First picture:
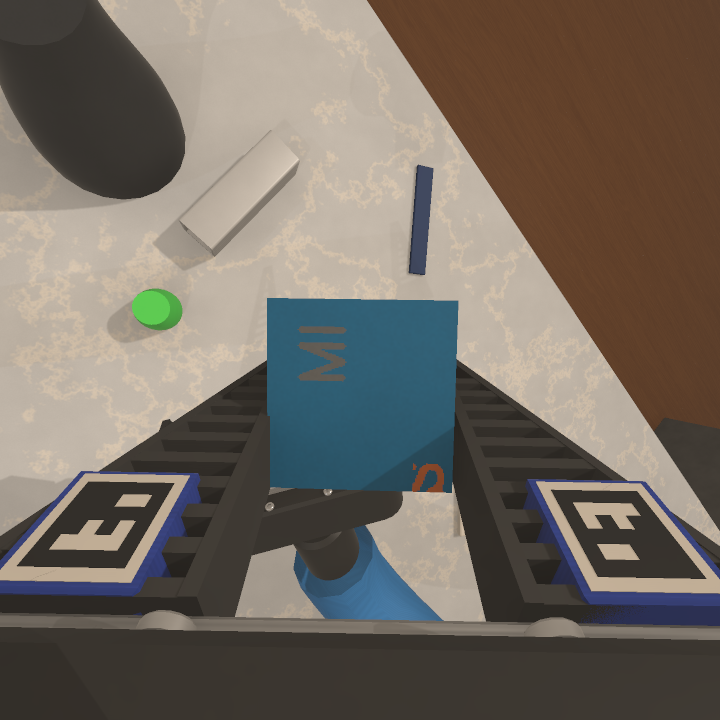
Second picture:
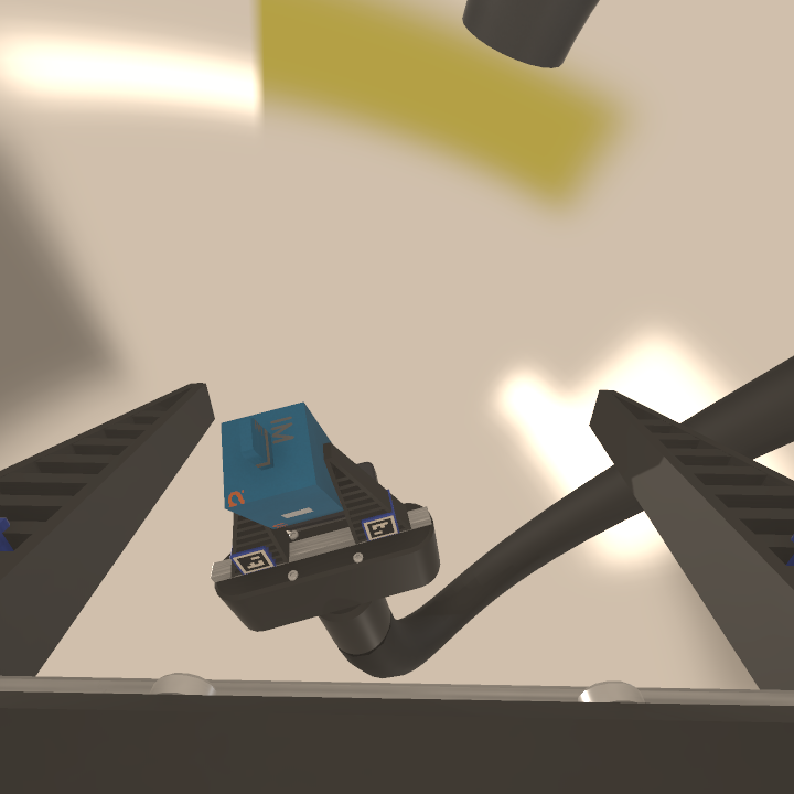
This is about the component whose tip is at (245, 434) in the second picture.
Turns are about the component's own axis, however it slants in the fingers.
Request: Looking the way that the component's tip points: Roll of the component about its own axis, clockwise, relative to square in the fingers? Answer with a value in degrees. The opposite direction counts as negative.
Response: 0.0
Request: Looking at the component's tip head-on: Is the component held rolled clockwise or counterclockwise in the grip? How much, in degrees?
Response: 0.0°
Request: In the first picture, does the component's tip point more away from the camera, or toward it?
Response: Away
